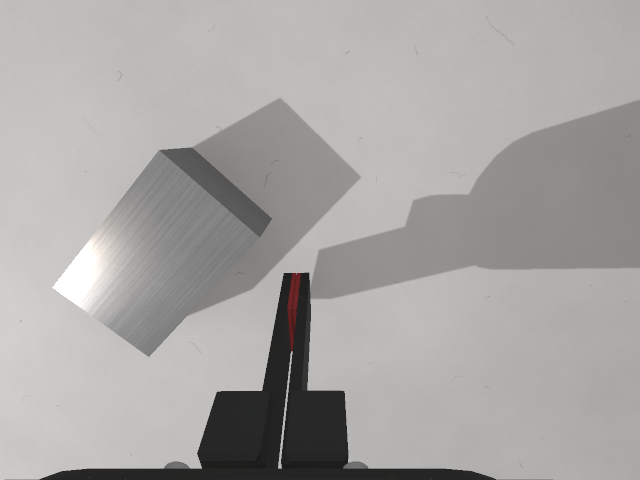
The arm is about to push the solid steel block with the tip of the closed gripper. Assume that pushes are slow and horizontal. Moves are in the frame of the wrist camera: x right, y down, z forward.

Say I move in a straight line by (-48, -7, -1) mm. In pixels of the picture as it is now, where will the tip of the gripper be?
(180, 277)

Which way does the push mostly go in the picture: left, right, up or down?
left

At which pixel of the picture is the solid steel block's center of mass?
(170, 250)

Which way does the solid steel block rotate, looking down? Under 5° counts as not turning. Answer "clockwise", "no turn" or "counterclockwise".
clockwise

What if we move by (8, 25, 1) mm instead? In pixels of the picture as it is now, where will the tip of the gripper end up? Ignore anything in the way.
(317, 353)
